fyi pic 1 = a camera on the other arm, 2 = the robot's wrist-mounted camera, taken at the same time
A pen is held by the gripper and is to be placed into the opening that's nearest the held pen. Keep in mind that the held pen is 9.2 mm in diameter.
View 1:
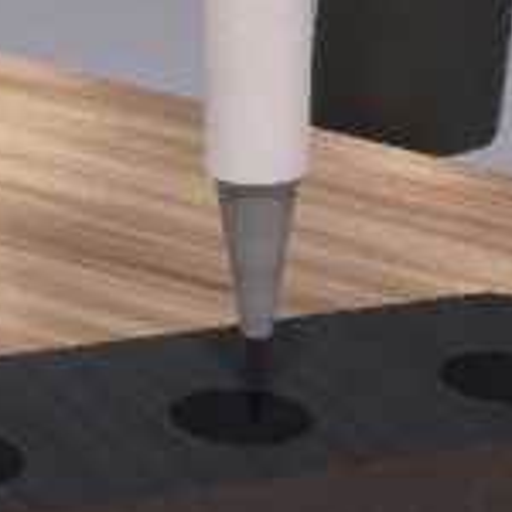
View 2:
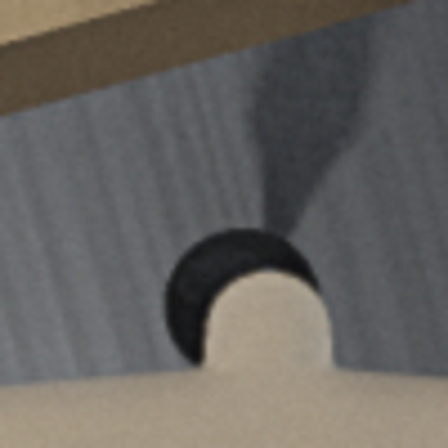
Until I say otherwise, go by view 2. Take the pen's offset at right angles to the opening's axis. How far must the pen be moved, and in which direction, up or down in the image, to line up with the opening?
3 mm down
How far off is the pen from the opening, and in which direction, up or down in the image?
3 mm up
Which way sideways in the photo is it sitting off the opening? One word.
right
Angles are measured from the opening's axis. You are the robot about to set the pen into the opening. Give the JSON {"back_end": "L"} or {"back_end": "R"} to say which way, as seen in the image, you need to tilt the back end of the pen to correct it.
{"back_end": "R"}
